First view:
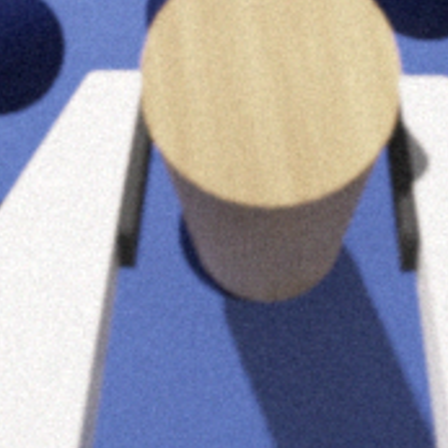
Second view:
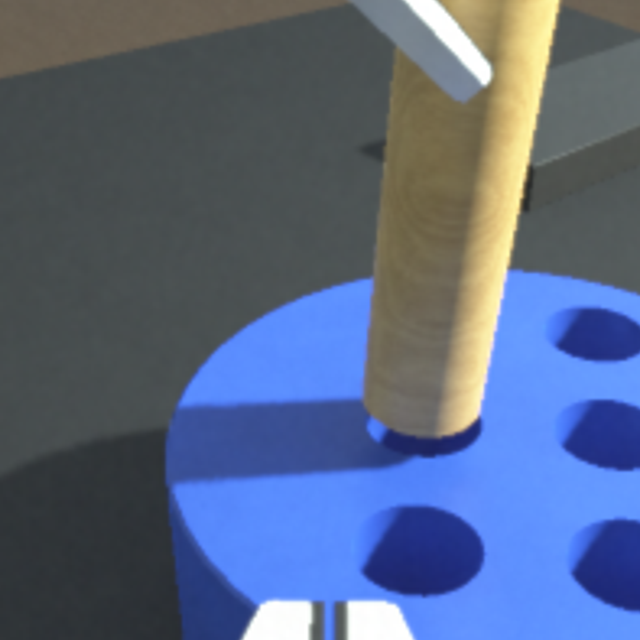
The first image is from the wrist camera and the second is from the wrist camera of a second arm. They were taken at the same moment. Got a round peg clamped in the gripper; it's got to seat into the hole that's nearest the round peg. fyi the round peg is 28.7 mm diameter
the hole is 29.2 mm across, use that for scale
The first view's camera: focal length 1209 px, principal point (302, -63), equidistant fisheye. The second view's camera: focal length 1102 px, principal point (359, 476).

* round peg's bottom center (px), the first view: (268, 228)
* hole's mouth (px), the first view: (249, 230)
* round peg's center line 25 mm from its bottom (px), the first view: (268, 206)
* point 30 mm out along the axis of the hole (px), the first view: (240, 215)
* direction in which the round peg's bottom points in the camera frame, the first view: [-0.03, 0.39, 0.92]
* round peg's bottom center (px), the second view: (420, 398)
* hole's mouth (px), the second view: (424, 421)
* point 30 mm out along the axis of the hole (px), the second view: (432, 317)
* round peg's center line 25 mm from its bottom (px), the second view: (433, 311)
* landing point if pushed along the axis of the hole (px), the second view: (418, 430)
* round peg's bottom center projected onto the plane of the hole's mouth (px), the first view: (270, 233)
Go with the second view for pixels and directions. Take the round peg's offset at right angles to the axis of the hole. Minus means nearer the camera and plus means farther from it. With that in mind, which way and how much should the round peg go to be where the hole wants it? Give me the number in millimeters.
+4.1 mm
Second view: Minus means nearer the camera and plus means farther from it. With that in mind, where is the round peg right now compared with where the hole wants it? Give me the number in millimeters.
-4.1 mm
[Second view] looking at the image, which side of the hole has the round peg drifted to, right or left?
left
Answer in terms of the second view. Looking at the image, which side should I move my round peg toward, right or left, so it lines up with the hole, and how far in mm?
Right, 1.2 mm
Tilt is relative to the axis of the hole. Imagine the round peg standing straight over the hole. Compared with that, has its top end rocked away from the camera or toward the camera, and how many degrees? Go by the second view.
Toward the camera, 3 degrees.
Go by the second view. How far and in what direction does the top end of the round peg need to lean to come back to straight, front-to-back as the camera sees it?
3° away from the camera
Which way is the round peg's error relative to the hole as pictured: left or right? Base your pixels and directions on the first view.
Right
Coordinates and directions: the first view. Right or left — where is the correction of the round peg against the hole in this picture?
Left
